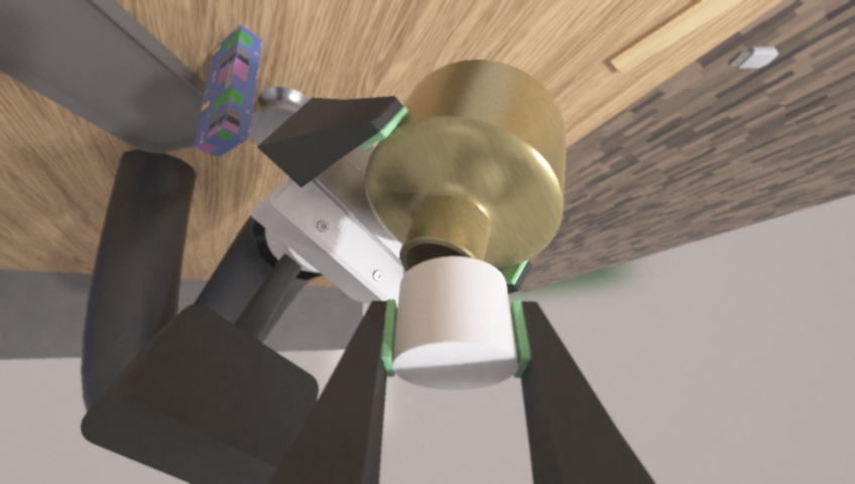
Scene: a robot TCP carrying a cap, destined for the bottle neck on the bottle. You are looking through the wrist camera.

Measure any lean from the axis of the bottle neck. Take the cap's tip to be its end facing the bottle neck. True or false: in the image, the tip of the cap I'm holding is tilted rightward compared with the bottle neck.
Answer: False
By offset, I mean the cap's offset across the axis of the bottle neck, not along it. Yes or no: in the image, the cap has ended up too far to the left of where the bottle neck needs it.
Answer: No
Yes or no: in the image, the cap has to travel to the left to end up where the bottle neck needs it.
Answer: Yes
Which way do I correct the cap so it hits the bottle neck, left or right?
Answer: left
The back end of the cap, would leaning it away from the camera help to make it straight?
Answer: Yes
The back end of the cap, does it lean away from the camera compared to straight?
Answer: No
